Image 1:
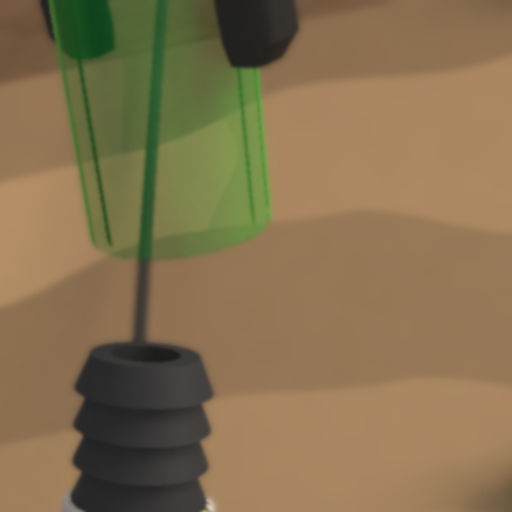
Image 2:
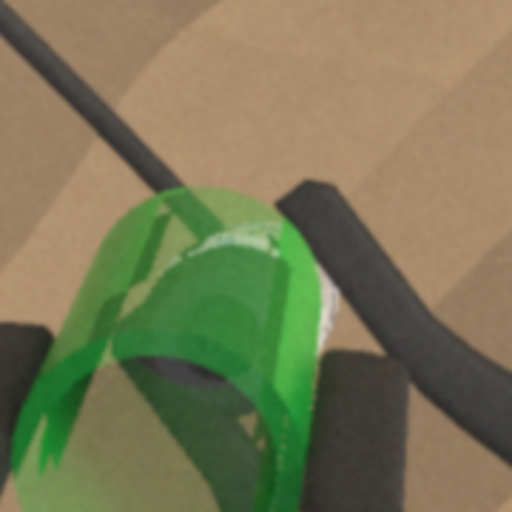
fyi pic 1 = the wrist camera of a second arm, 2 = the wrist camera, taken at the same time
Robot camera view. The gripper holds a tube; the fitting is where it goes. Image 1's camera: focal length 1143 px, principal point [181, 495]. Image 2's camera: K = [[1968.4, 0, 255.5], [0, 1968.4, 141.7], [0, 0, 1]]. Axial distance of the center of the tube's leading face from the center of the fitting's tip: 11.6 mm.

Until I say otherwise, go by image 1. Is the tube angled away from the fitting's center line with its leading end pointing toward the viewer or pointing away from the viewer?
away

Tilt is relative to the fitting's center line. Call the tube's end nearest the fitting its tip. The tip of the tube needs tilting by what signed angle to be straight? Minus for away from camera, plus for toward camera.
+11.6°

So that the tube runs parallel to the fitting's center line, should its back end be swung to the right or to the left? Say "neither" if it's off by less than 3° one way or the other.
right

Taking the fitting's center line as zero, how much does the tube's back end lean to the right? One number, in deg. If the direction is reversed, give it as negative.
-10.6

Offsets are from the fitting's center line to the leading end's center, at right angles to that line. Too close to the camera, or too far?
Too far.
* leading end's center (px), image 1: [180, 228]
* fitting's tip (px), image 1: [145, 353]
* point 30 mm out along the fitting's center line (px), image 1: [162, 14]
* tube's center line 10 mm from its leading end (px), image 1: [166, 120]
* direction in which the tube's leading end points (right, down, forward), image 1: [0.13, 0.84, 0.52]
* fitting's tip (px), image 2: [218, 337]
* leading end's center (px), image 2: [204, 298]
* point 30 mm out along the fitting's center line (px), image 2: [176, 377]
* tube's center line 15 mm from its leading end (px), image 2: [183, 374]
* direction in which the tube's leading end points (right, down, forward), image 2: [0.07, -0.26, 0.96]
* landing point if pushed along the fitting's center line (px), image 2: [218, 288]
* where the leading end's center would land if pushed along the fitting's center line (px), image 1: [173, 348]
